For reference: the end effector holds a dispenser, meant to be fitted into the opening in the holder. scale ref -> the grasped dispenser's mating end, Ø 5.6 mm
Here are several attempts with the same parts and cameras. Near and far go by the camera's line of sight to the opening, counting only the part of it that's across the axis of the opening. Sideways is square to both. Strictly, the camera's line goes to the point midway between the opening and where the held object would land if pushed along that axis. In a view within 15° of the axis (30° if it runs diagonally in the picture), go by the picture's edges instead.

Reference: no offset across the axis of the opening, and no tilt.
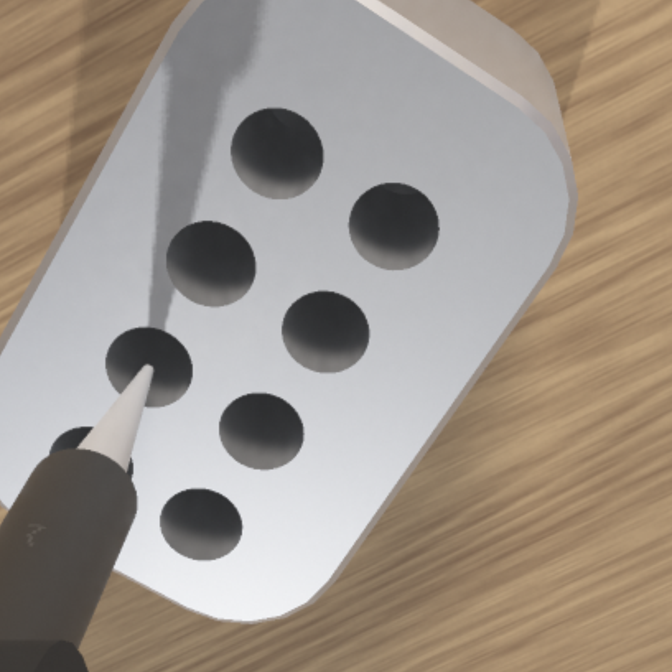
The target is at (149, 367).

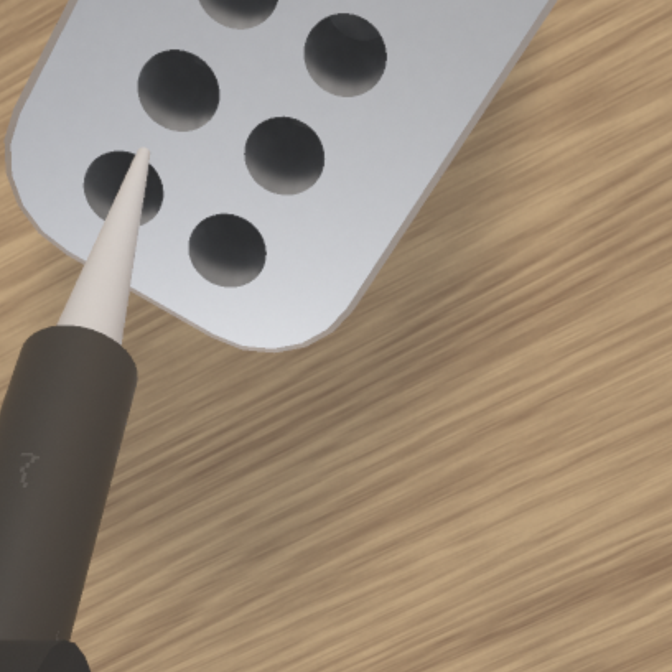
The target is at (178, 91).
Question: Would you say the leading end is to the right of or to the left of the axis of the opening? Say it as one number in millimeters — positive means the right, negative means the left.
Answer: 1.4

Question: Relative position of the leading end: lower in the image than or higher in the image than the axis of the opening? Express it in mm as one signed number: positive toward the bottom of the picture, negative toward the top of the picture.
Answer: -1.0

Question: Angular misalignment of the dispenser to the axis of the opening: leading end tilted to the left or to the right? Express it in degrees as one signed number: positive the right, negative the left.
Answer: 2

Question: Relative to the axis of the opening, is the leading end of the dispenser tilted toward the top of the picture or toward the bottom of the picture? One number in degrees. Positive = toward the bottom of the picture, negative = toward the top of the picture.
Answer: -20

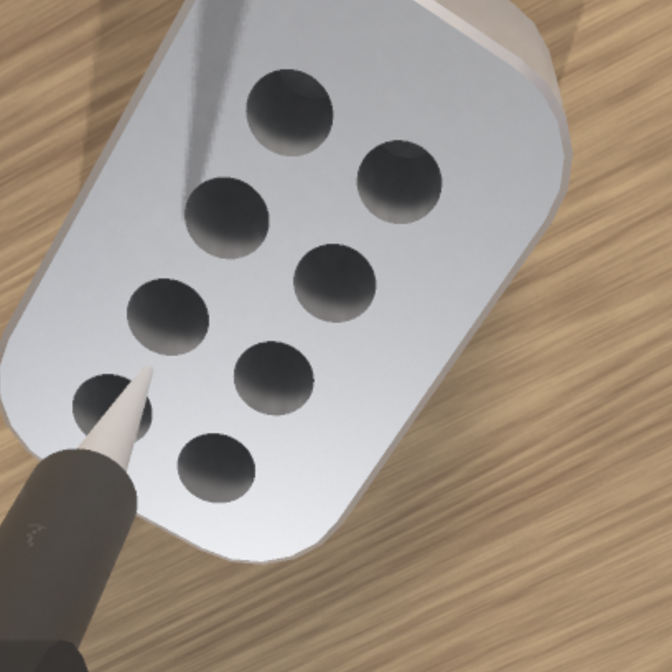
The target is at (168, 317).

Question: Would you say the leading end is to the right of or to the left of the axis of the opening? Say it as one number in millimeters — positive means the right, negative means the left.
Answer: 0.6

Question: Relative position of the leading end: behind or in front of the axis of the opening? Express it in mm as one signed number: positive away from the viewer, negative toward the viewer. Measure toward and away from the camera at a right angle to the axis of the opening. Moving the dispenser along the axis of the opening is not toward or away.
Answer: 1.3

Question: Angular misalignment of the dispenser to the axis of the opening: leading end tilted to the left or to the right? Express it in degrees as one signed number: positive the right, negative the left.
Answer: 0

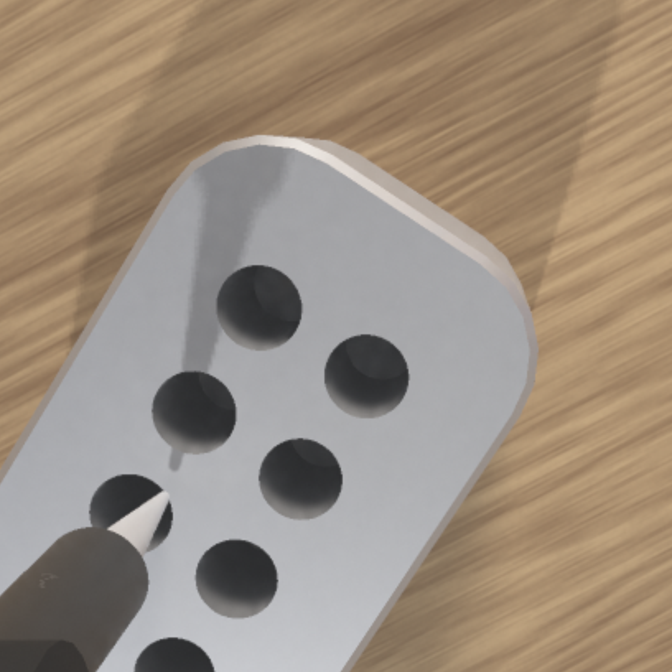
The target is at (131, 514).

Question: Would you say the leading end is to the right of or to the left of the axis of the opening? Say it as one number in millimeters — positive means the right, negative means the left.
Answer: 4.0

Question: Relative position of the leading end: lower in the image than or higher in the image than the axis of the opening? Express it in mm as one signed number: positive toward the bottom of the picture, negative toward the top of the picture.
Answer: -2.5

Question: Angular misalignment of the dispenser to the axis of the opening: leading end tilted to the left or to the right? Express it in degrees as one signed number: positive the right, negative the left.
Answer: 1

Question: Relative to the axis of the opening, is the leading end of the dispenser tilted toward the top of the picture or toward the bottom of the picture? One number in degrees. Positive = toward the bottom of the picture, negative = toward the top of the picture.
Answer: -1

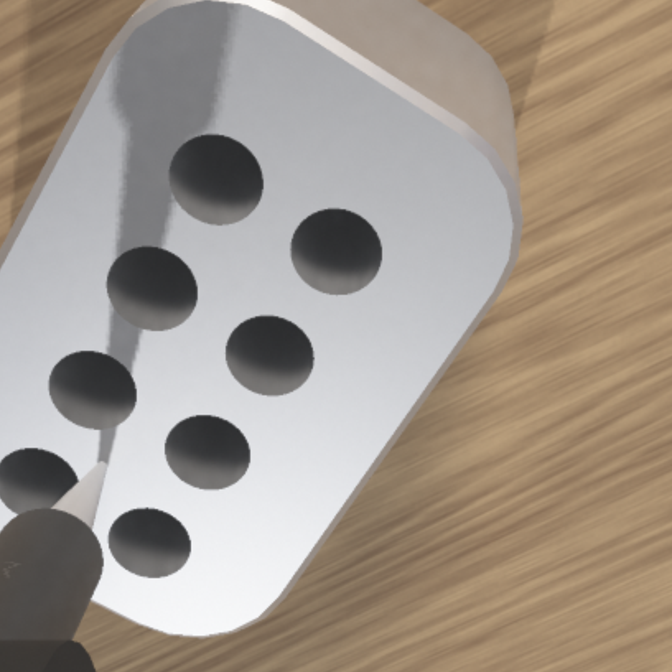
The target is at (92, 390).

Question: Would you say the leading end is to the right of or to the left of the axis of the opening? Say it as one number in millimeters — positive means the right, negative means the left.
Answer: 3.9

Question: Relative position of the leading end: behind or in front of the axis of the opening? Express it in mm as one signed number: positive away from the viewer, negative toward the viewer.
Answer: 7.4

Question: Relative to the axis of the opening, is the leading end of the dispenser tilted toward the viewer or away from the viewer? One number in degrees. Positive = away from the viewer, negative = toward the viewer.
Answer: 13
